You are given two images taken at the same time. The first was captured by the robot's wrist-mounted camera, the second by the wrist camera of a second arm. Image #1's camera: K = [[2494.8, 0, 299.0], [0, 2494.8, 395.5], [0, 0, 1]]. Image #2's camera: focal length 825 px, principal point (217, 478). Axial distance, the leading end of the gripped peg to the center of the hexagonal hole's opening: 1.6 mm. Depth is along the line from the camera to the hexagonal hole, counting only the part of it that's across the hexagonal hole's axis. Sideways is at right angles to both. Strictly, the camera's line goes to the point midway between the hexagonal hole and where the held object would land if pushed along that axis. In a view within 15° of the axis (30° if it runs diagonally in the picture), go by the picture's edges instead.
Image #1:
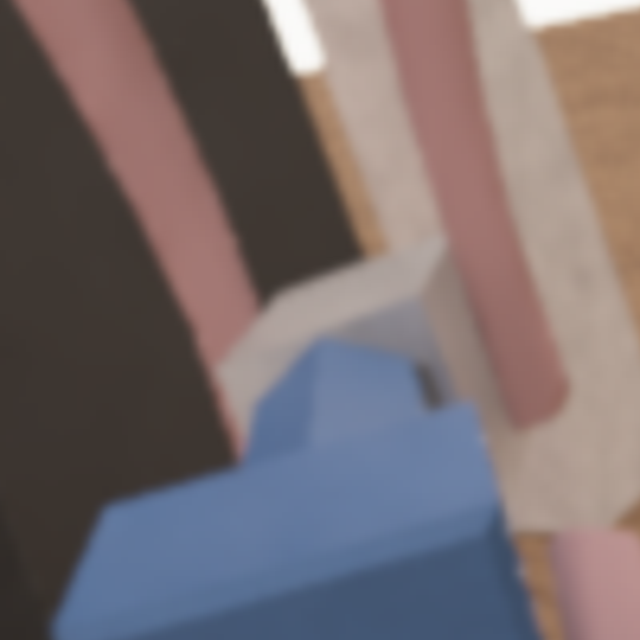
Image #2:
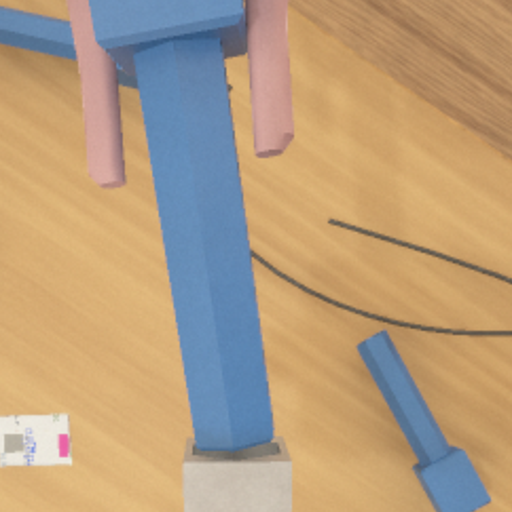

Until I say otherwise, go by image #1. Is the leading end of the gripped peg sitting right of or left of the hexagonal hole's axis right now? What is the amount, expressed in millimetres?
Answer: Left, 2.0 mm
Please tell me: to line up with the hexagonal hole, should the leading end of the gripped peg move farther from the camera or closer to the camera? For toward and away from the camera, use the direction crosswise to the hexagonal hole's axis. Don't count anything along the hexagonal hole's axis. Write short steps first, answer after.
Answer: Image #1: tip at (346, 422), hexagonal hole at (361, 446)
Image #2: tip at (236, 442), hexagonal hole at (236, 448)
Let g be the gap along the axis, d the offset away from image #1's camera, and s the offset to the right in image #1
s ≈ -2.0 mm
In image #1 it looks -1.1 mm out along the axis: 0.27 g + 0.96 d + 0.02 s = -1.1
In image #2 it looks 1.0 mm out along the axis: 0.97 g + 0.15 d + 0.17 s = 1.0
Solving: g = 1.6 mm, d = -1.6 mm
So: Farther
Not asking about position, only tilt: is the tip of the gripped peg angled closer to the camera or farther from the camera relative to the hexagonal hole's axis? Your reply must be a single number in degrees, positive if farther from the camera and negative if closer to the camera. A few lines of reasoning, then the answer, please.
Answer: Tip at (346, 422)
50 mm back along its center line: (344, 577)
If it were straight, that would be at (238, 612)
The difference has a component of 78.4 px closer to the camera
At about 15.7 px/mm, that's 78.4 / 15.7 = 5.0 mm
Its tail end leans asin(5.0 / 50) = 6° that way, so its tip points farther from the camera
So: 6
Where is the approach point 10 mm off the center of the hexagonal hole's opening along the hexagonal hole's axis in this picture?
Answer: (345, 477)
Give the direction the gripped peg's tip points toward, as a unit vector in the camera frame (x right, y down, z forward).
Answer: [0.02, -0.18, 0.98]
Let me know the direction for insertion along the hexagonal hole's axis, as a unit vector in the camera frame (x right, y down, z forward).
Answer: [0.15, -0.22, 0.96]
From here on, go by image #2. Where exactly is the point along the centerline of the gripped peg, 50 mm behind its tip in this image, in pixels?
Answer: (190, 130)
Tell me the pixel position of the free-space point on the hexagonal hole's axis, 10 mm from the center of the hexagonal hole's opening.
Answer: (235, 391)
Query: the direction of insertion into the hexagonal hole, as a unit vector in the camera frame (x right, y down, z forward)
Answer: [0.01, 0.97, 0.26]
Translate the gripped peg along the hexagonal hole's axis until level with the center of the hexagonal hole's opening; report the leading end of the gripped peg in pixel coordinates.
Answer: (237, 451)
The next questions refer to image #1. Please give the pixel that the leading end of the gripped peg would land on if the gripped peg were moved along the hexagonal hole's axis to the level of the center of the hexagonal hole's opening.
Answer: (349, 417)
